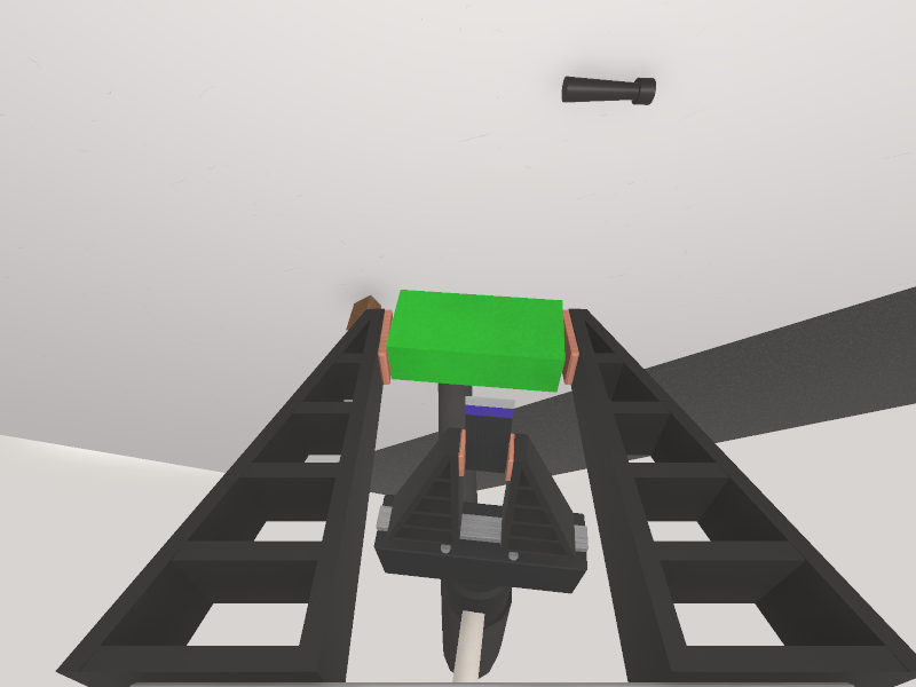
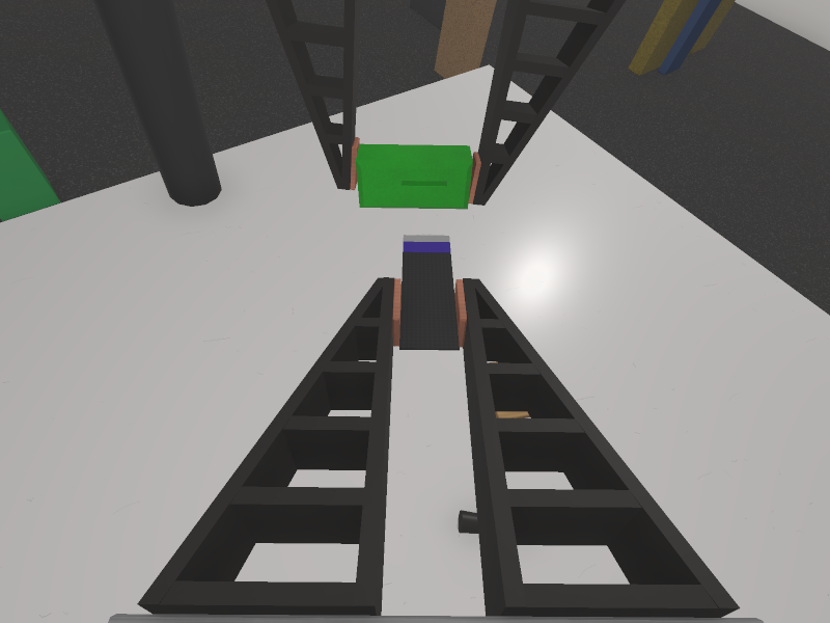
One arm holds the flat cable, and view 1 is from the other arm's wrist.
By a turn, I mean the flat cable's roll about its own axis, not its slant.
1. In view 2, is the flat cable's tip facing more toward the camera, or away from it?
Away
